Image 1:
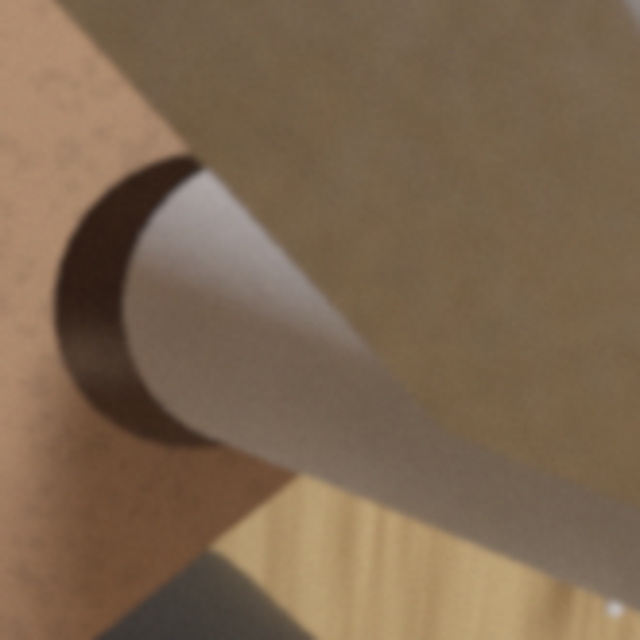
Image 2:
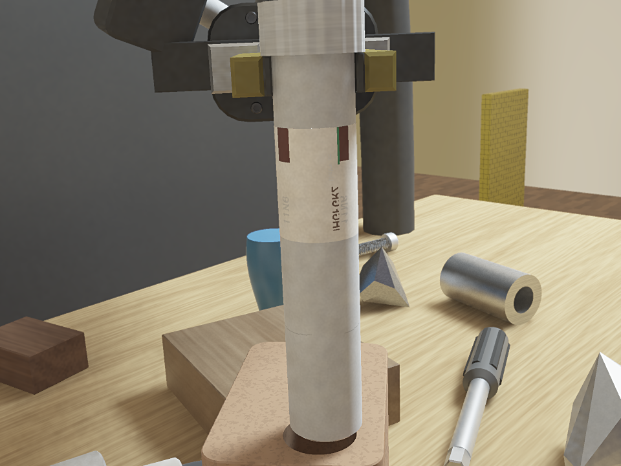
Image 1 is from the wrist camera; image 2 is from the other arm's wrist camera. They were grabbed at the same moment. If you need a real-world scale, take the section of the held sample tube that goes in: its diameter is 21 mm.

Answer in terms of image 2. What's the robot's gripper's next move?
Shift the held sample tube 1.9 mm to the left. Then slide it straight in.

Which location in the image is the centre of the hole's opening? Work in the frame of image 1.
(210, 303)

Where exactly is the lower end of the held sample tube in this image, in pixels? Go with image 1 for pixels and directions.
(263, 298)

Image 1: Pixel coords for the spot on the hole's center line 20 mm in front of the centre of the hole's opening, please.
(435, 392)

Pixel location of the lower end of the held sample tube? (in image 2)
(326, 424)

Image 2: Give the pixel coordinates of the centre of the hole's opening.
(319, 433)

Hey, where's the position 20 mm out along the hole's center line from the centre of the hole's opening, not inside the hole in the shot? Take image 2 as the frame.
(317, 371)

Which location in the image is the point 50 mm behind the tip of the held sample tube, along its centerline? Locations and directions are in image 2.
(320, 259)

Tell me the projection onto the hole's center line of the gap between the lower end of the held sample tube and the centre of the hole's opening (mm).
3.0 mm

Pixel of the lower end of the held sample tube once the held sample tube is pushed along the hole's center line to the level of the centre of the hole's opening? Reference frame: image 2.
(326, 433)

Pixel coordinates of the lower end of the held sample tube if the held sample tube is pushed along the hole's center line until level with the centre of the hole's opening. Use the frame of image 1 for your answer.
(230, 285)
